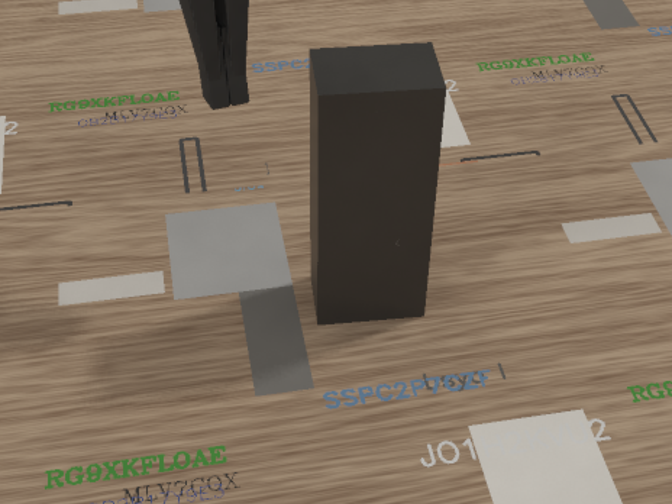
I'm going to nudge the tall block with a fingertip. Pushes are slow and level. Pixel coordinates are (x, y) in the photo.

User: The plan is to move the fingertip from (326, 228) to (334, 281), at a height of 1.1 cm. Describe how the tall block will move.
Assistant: It slides, and turns counterclockwise by about 40° (seen from above).

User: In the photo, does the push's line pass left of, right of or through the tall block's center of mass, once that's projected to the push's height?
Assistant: Left of it

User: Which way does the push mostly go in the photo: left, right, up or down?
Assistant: down
